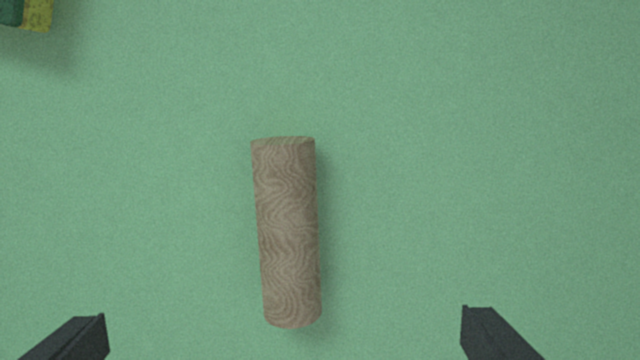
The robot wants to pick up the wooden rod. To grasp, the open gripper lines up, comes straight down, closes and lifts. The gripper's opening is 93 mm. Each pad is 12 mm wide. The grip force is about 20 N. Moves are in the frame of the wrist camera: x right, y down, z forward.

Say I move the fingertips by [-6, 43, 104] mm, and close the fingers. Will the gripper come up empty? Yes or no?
Yes

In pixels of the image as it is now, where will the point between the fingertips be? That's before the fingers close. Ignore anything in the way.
[290, 337]

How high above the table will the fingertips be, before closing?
19 mm

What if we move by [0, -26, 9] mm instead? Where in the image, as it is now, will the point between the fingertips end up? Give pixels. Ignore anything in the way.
[287, 224]
